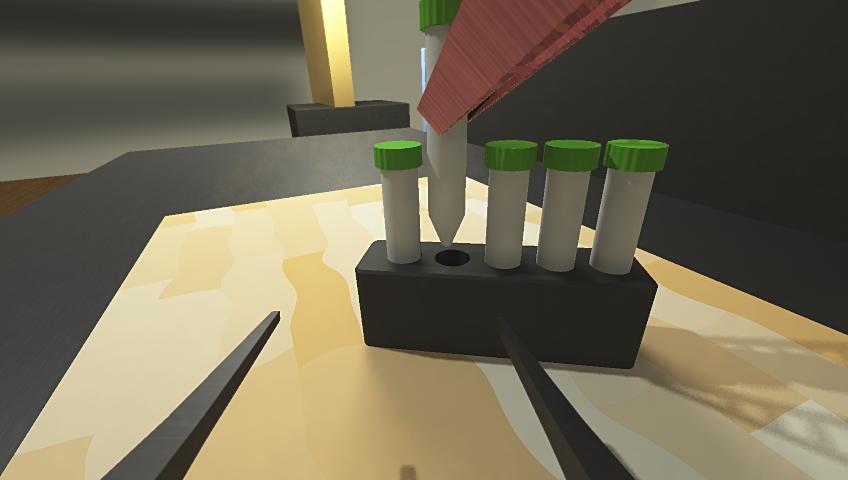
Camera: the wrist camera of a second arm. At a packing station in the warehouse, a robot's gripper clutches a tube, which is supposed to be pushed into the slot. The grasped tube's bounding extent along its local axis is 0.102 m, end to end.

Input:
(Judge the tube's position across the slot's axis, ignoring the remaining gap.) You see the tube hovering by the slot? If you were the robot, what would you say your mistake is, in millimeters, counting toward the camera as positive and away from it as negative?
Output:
+2.2 mm

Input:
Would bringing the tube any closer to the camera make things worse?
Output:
Yes

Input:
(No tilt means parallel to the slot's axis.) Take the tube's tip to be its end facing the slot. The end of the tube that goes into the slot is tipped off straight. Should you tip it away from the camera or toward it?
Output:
away

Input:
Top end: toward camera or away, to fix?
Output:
toward

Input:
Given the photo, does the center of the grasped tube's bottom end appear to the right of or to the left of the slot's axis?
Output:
left

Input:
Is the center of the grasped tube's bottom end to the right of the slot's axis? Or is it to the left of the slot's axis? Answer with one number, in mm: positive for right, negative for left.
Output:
-2.9
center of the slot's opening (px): x=452, y=257
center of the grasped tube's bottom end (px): x=446, y=244
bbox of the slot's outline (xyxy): [434, 249, 470, 266]
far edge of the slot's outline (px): x=452, y=249
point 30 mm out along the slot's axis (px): x=452, y=201
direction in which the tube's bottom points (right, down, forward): [0.02, 0.93, 0.36]
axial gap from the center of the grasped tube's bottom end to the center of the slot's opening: 8.2 mm
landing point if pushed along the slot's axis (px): x=446, y=259
